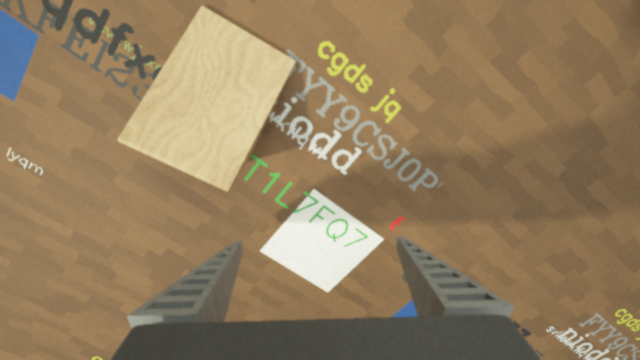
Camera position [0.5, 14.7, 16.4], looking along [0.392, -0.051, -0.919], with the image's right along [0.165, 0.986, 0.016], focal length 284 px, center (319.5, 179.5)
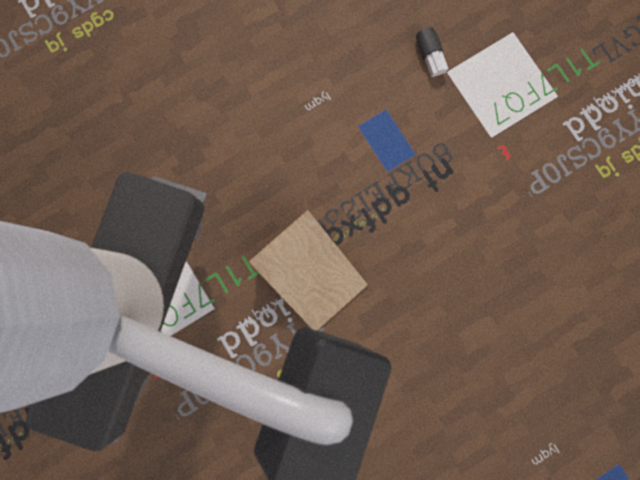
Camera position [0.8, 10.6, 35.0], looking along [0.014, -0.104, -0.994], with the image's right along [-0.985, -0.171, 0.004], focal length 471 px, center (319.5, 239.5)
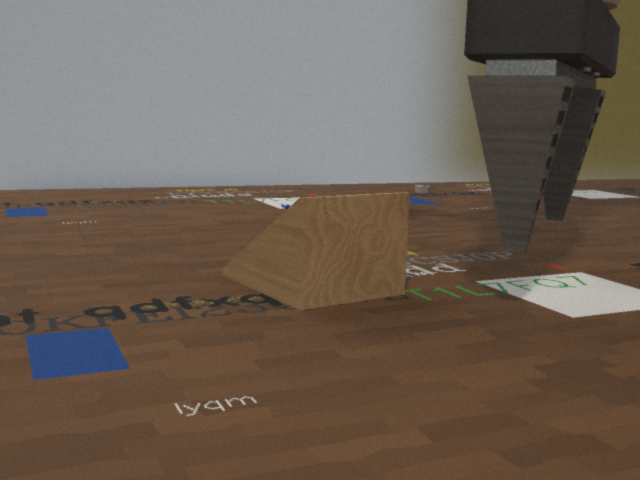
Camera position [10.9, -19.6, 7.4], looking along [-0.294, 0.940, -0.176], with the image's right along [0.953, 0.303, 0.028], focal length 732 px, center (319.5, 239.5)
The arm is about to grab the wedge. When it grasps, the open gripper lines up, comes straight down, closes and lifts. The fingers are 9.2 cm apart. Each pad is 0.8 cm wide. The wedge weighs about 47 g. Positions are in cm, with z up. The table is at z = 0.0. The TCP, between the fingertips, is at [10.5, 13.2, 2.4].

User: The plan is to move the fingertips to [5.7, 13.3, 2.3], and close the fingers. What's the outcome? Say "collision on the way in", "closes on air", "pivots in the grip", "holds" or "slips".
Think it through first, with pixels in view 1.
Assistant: Open fingertips: [221, 170] and [393, 165]
Their height above the table: 2.3 cm
Way in: a finger hits the wedge at [207, 177].
Answer: collision on the way in

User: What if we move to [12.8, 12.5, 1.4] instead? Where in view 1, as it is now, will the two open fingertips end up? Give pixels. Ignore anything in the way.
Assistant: [246, 266] and [384, 262]
